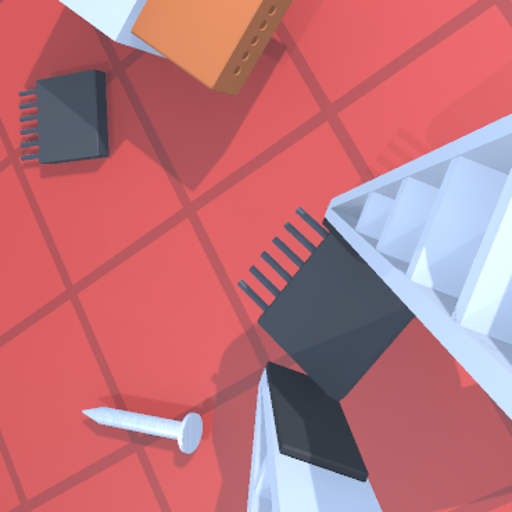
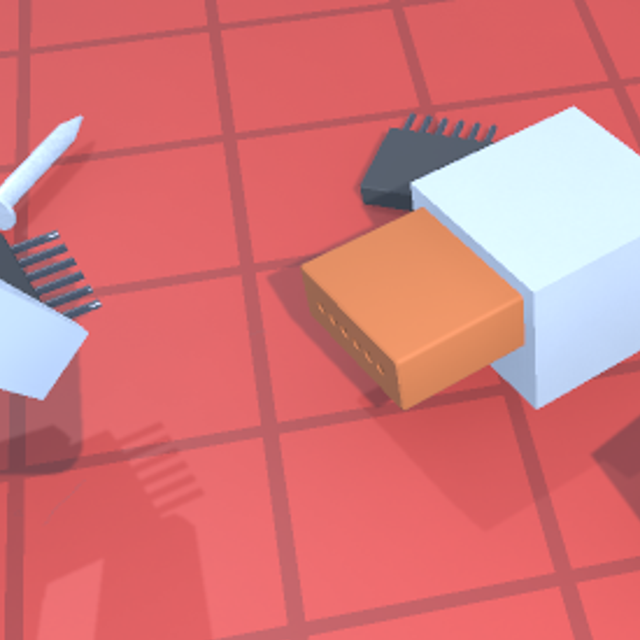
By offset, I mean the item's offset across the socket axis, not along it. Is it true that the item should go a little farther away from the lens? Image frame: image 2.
No
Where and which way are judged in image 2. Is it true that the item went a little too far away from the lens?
Yes
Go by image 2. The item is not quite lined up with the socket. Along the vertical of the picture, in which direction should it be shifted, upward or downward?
Downward
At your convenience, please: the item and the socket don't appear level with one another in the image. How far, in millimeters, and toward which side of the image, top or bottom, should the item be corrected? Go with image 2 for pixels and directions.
Toward the bottom, 28 mm
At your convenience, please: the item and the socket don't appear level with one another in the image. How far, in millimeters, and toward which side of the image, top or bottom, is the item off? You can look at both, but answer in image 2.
Toward the top, 28 mm
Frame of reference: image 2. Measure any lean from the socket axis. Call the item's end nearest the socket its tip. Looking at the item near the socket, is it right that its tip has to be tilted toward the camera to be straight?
No
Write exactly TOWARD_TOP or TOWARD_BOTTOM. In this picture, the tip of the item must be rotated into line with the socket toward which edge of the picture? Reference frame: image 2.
TOWARD_TOP
